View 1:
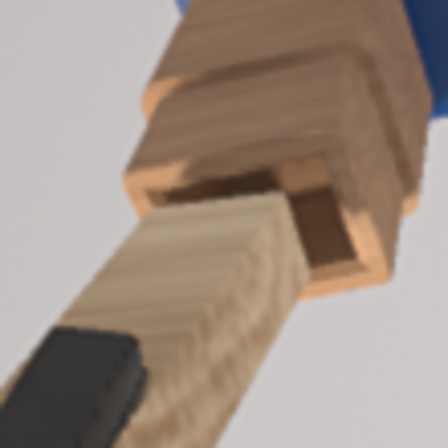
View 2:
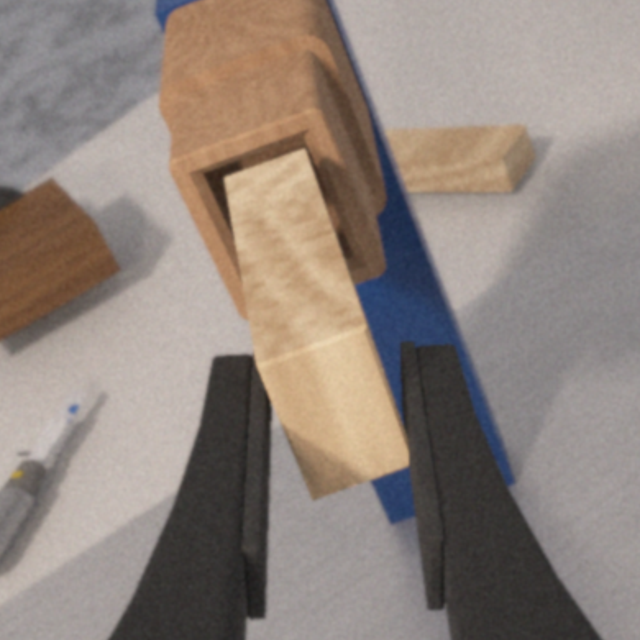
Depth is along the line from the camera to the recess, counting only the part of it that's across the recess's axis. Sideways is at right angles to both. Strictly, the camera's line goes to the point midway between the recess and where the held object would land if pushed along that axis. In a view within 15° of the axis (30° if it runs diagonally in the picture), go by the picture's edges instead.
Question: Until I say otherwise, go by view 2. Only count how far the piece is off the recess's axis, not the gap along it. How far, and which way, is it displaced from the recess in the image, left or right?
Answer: 0.6 mm right

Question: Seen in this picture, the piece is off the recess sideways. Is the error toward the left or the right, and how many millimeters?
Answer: Toward the right, 0.6 mm

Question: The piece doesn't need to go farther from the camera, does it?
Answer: Yes, it does.

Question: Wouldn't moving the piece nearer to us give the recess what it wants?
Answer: No

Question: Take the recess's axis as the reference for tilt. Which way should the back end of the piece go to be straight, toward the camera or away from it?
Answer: Away from the camera, by 7°.

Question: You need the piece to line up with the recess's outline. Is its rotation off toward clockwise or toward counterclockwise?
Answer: It's off toward clockwise.

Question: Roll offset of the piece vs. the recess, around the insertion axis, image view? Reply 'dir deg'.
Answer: cw 2

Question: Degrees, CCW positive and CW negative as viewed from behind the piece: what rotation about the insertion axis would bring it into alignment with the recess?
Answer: 2°

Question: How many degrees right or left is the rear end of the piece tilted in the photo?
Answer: 4° right.

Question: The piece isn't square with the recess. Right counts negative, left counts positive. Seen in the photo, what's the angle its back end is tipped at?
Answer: -4°

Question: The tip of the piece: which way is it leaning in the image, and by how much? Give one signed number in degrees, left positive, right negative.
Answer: 4°

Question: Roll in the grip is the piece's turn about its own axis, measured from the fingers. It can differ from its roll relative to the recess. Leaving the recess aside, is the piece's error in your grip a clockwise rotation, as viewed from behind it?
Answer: No

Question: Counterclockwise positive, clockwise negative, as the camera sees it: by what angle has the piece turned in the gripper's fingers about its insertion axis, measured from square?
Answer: 16°
